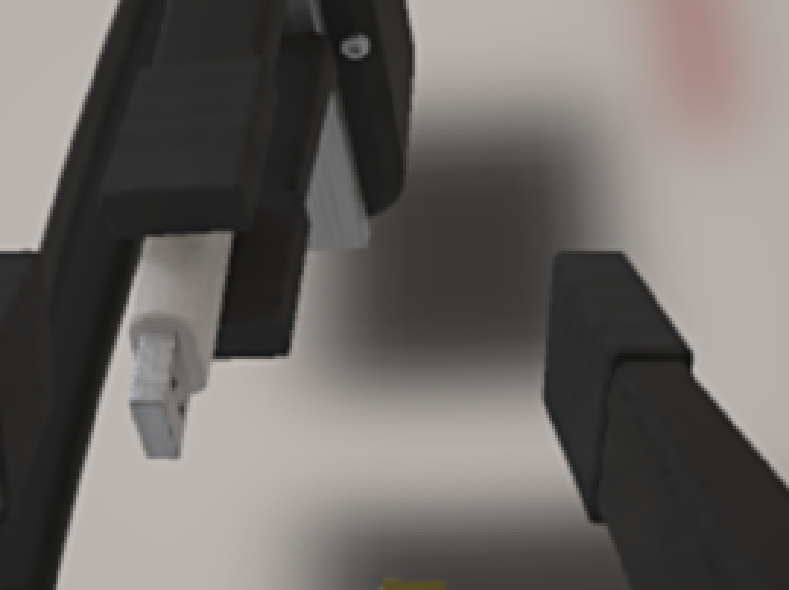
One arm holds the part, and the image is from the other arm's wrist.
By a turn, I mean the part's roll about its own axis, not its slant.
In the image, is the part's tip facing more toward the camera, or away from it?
toward
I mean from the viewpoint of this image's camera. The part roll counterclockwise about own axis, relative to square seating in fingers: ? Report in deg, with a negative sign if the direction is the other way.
-4.8
